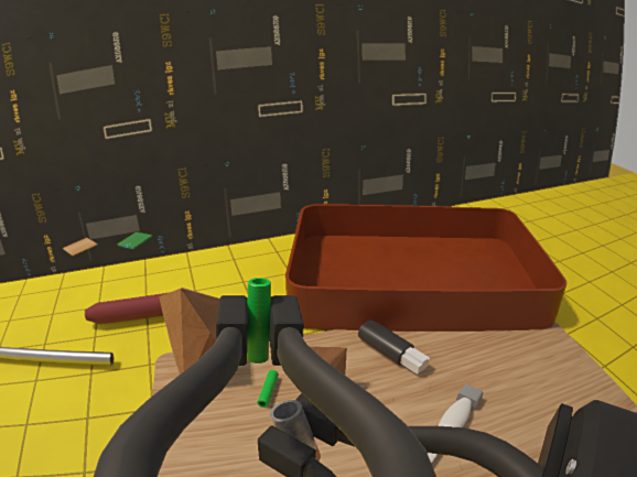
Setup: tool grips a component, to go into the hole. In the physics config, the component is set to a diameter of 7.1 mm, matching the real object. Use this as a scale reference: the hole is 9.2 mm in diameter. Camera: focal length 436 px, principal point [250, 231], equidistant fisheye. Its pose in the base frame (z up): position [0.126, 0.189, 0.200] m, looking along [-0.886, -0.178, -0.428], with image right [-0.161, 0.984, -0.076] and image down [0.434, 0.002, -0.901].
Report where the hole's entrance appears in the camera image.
[285, 410]
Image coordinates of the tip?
[257, 357]
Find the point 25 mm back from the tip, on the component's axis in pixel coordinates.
[259, 286]
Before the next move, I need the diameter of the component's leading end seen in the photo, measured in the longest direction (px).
22 px
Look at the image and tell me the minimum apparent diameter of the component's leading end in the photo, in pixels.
11 px
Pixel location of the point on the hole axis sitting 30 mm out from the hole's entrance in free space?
[256, 340]
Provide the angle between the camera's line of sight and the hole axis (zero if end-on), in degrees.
53.6°
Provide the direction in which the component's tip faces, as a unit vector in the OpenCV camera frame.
[-0.01, 0.96, 0.26]
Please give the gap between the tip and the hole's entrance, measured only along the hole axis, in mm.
24.0 mm
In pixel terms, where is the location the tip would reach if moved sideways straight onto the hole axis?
[263, 355]
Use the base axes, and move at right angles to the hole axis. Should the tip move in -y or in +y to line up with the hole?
+y
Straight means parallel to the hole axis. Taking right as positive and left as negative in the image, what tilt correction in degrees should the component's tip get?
19.7°
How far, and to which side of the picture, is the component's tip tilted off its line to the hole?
19.7° to the left
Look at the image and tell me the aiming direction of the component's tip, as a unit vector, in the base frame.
[0.19, -0.06, -0.98]
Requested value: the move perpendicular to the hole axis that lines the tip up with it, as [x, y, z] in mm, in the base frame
[-0.7, 1.6, 0.4]
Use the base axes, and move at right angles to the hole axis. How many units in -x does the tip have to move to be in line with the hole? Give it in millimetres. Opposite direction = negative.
0.7
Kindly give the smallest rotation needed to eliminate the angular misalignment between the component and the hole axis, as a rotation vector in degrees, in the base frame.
[20, 2, 4]
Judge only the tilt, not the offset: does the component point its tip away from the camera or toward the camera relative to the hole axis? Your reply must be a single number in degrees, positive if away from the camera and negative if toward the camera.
5.3
